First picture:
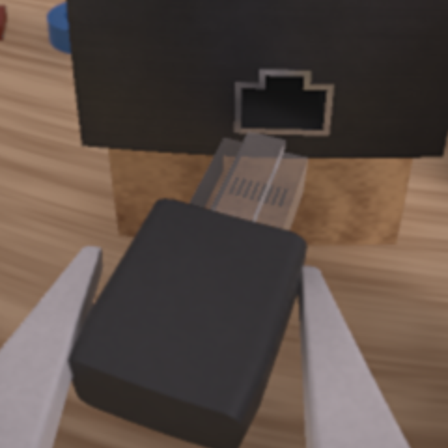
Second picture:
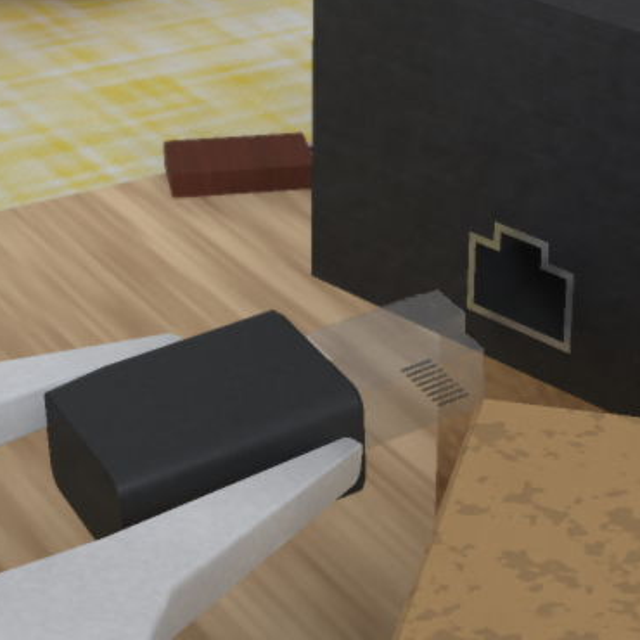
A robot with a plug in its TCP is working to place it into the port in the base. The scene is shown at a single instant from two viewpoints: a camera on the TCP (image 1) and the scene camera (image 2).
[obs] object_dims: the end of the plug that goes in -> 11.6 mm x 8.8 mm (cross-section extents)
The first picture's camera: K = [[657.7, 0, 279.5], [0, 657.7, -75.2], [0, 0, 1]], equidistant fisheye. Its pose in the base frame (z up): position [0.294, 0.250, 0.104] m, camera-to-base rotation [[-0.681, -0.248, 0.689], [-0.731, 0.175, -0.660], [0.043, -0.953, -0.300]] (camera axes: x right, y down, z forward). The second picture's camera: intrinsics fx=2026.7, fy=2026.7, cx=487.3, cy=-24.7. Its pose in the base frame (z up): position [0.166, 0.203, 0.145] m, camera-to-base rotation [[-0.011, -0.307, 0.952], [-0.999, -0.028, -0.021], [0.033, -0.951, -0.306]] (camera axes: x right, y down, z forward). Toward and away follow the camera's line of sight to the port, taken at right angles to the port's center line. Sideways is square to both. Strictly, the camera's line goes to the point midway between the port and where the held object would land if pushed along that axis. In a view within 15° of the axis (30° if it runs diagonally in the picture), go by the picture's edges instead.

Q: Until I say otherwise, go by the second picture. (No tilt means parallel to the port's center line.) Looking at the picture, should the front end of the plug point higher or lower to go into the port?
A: higher
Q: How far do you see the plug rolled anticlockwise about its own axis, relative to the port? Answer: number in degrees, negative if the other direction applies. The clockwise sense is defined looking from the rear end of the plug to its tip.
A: -3
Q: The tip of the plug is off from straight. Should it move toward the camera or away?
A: away
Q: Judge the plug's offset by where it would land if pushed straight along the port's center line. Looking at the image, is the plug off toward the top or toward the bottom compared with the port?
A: It's off toward the bottom of the image.
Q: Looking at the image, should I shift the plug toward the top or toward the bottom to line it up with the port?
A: Shift it toward the top of the image.
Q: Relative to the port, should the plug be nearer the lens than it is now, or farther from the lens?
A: Nearer
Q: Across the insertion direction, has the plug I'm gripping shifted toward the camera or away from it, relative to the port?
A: It has shifted away from the camera.
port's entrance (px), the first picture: x=283, y=109
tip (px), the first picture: x=264, y=164
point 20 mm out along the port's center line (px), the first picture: x=286, y=202
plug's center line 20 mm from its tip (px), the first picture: x=215, y=274
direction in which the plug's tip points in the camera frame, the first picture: [0.26, -0.36, 0.90]
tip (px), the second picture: x=453, y=347
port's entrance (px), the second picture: x=519, y=291
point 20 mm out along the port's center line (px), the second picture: x=379, y=360
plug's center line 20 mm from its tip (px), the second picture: x=273, y=413
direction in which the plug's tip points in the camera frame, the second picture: [0.84, -0.22, 0.50]
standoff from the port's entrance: 6.9 mm
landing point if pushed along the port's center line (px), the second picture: x=499, y=324
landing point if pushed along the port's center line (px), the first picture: x=264, y=135
